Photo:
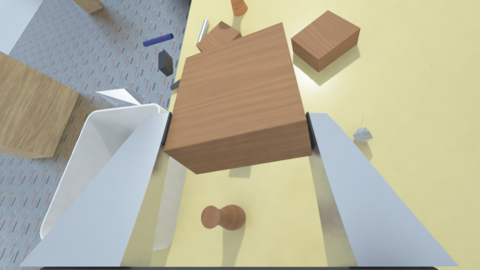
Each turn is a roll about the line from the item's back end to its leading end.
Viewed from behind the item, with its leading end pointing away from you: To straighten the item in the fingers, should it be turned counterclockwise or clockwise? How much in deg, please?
clockwise, 21.2°

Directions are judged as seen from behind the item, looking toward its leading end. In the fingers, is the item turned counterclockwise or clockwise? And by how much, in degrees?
counterclockwise, 21.2°
